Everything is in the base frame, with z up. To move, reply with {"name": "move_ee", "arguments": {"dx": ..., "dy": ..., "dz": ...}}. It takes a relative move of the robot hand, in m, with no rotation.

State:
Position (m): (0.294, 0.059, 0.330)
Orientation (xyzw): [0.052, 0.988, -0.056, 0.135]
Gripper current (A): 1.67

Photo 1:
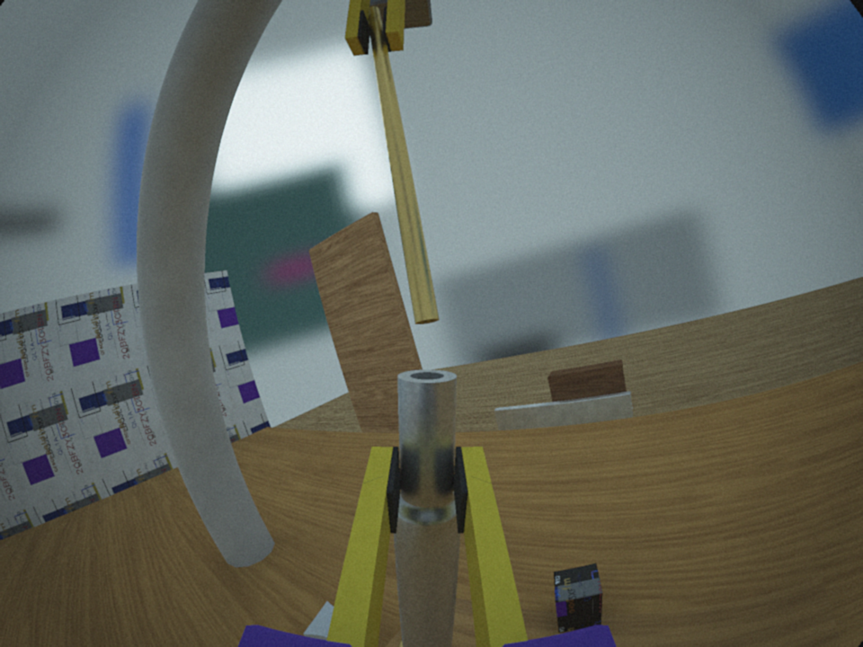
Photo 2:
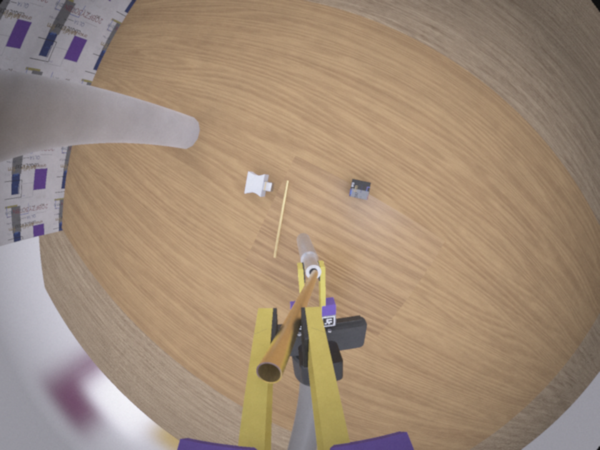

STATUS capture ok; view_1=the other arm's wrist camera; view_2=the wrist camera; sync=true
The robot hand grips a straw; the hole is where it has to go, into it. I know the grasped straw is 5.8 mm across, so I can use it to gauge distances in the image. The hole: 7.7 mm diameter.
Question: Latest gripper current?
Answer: 1.67 A
